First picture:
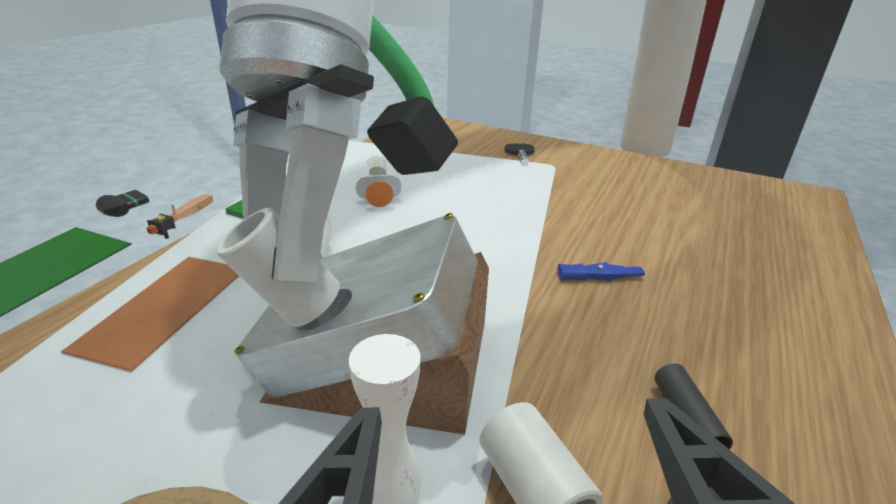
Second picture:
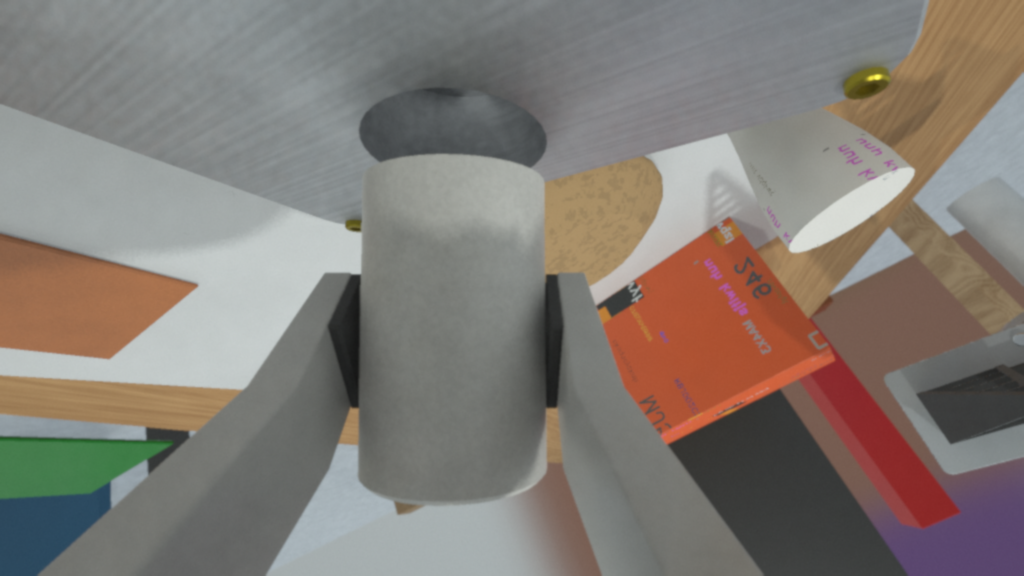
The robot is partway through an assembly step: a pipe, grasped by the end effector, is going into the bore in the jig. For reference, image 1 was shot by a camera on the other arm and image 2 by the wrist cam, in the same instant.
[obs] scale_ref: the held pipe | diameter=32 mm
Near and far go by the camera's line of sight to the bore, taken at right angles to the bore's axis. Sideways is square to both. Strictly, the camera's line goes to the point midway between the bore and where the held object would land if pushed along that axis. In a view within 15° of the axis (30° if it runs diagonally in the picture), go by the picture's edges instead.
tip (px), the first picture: [314, 302]
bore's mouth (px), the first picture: [324, 308]
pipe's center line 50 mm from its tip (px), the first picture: [244, 231]
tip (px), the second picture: [455, 184]
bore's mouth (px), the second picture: [454, 145]
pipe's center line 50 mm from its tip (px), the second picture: [454, 468]
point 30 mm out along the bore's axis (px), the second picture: [450, 310]
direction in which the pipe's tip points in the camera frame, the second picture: [0.00, -1.00, 0.07]
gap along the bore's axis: 6 mm
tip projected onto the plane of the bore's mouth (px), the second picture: [456, 151]
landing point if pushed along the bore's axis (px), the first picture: [320, 311]
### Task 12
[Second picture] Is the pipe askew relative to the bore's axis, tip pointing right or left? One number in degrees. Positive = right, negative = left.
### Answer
-1
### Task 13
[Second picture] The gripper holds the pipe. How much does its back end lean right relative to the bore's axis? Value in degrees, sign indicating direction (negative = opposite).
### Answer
+1
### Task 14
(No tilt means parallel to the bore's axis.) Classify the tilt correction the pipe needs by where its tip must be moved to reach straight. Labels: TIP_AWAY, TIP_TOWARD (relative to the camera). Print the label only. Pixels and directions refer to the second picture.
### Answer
TIP_AWAY
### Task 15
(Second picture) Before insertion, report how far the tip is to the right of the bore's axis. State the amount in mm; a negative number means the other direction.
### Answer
0
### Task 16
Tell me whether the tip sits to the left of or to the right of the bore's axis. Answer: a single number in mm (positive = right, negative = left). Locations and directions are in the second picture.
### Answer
0
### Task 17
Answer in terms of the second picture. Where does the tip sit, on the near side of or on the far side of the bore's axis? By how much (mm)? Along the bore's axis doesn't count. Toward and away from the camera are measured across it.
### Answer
far side, 2 mm
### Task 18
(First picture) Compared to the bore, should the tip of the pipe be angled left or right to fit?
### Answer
Left.
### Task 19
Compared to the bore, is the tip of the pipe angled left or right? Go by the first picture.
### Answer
Right.
